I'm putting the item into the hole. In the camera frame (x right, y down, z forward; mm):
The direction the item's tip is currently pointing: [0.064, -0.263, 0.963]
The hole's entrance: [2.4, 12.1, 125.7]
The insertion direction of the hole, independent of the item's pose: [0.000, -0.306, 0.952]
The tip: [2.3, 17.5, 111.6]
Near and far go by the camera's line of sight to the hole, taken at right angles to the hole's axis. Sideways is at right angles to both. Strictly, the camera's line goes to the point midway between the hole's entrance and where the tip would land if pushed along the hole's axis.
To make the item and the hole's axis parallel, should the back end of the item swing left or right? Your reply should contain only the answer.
right

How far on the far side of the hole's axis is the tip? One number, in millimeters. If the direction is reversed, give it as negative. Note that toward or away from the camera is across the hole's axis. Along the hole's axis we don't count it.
0.8

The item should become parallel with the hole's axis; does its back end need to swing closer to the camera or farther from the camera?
farther
